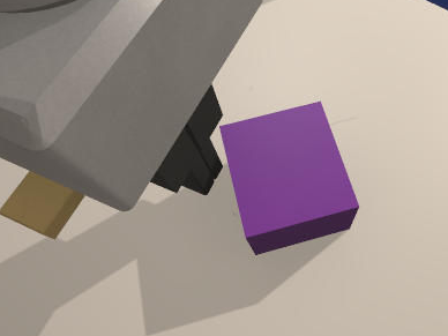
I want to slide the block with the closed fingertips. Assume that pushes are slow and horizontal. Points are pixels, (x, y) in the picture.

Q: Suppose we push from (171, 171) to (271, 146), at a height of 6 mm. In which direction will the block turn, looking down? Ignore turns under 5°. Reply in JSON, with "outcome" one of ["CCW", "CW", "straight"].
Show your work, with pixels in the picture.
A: In the picture, it goes mostly right.
The center of mass is at (287, 180). Projected to the push's height, it's at (288, 188).
The push's line passes above the center of mass.
Pushing right, above the center of mass, turns it clockwise.
Answer: {"outcome": "CW"}
